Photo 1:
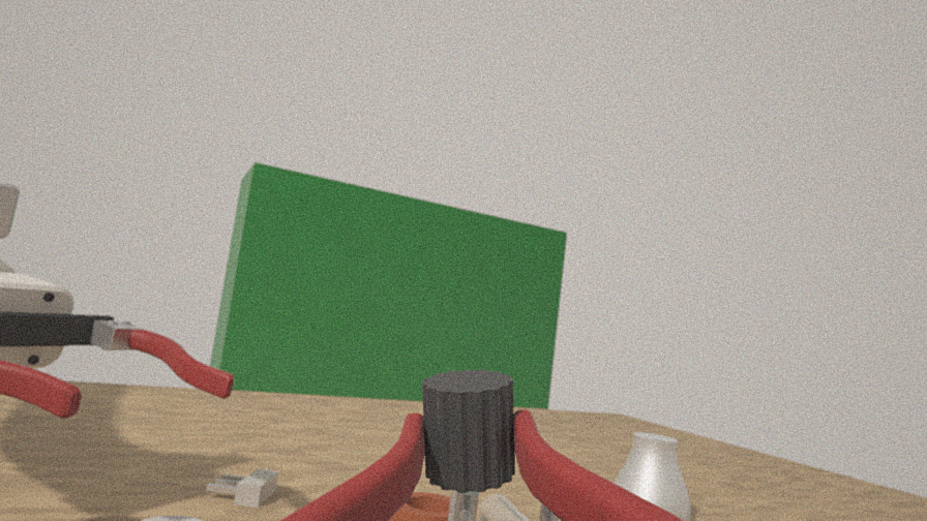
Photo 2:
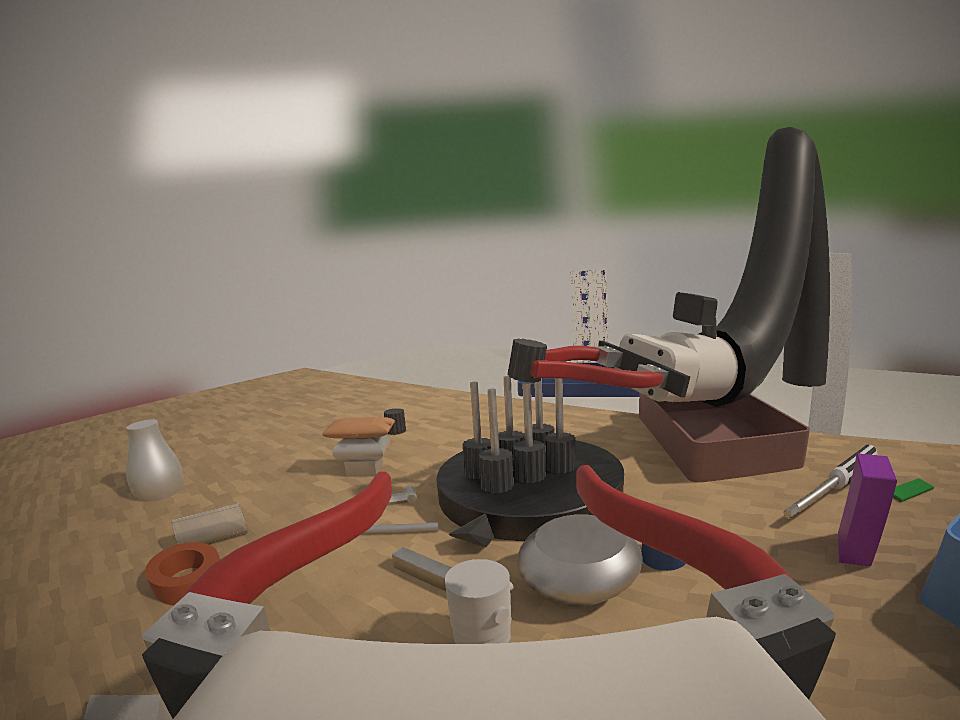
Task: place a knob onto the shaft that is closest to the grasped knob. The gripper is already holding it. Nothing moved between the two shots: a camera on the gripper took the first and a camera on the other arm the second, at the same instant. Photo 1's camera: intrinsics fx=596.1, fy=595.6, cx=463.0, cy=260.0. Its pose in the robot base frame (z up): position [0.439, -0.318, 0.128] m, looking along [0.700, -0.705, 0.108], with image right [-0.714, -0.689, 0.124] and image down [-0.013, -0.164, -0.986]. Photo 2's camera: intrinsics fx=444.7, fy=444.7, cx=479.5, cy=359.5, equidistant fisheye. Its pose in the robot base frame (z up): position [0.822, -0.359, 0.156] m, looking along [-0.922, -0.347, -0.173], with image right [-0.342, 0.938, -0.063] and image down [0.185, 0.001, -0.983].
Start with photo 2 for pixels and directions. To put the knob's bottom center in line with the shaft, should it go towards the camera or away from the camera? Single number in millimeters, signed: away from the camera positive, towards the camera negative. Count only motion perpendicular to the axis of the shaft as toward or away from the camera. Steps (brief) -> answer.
Photo 2: bottom at (524, 377), shaft at (526, 383)
Photo 1: bottom at (470, 473), shaft at (468, 492)
Let g be the gap along the axis, d the offset away from photo 2's camera, and s the offset to the right in photo 2
s ≈ -1.5 mm
In photo 2 it looks 3.9 mm out along the axis: 0.97 g + 0.23 d = 3.9
In photo 1 it looks 0.0 mm across the axis (right is positive): 0.89 d - 0.45 s = 0.0
Solving: g = 4.2 mm, d = -0.8 mm
So: 0.8
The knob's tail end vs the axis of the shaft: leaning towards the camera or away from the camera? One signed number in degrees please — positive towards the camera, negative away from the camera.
3
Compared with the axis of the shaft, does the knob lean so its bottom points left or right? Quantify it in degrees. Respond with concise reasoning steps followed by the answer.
Bottom at (524, 377)
20 mm back along its center line: (529, 348)
If it were straight, that would be at (522, 347)
The difference has a component of 6.5 px right
At about 1.53 px/mm, that's 6.5 / 1.53 = 4.2 mm
Its tail end leans asin(4.2 / 20) = 12° that way, so its bottom points left
So: 12° left
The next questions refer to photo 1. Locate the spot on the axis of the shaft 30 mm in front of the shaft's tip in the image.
(482, 370)
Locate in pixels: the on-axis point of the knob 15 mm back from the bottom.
(468, 414)
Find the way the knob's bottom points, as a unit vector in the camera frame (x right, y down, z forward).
[0.03, 1.00, 0.05]
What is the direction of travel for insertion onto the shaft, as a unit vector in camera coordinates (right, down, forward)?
[-0.12, 0.99, -0.11]
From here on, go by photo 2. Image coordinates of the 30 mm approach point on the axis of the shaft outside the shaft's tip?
(524, 338)
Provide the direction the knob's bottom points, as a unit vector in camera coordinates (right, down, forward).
[-0.15, 0.96, 0.25]
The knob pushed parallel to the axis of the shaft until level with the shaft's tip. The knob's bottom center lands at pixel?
(524, 383)
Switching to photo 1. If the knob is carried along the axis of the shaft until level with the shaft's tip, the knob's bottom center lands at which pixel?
(468, 490)
